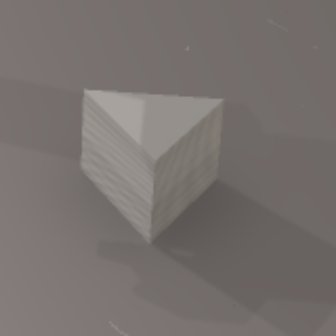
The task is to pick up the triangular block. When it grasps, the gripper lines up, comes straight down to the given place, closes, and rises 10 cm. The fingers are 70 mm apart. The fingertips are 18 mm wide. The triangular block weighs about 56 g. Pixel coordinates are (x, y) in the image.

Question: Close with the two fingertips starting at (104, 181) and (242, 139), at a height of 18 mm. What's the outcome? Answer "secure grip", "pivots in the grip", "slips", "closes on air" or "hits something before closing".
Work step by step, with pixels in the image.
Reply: Way in: clear.
The fingers overlap it by 24 mm from their tips.
Width at the pads: 49 mm
Once gripped, the pads press on it head-on.
Weight: about 56 g
Center of mass: (151, 156), 9 mm horizontally from the middle of where it's gripped
The pads can hold that.
Answer: secure grip
